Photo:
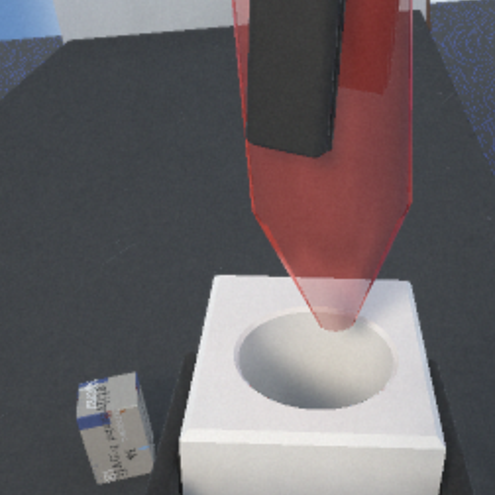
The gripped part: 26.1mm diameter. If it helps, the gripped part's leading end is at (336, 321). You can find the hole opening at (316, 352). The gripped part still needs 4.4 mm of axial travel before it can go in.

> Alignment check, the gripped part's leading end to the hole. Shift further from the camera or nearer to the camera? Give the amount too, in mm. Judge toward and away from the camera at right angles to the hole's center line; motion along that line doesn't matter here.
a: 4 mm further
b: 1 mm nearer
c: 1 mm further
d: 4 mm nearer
d

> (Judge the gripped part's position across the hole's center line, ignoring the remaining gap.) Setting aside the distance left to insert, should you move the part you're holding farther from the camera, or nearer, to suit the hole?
Nearer

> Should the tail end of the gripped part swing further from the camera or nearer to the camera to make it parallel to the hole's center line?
Nearer

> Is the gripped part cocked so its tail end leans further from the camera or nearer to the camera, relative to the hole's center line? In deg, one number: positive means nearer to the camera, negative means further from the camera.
-2

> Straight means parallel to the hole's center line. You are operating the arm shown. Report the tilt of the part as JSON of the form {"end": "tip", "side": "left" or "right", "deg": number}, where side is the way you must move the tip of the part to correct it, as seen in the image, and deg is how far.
{"end": "tip", "side": "left", "deg": 5}

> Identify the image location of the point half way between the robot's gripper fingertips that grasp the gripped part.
(324, 112)

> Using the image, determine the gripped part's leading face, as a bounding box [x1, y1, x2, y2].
[318, 311, 354, 331]

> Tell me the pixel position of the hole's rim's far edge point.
(319, 308)

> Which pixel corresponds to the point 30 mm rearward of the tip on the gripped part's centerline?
(329, 164)

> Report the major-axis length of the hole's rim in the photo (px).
156 px

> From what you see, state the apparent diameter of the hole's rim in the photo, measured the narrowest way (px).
97 px

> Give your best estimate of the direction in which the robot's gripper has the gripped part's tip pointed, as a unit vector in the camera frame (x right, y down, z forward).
[0.06, 0.89, 0.45]

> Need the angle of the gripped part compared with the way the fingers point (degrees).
8 degrees

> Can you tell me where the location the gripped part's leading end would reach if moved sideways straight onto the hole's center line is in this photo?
(317, 332)

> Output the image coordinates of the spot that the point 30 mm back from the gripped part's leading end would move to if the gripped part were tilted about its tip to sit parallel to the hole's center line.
(346, 167)
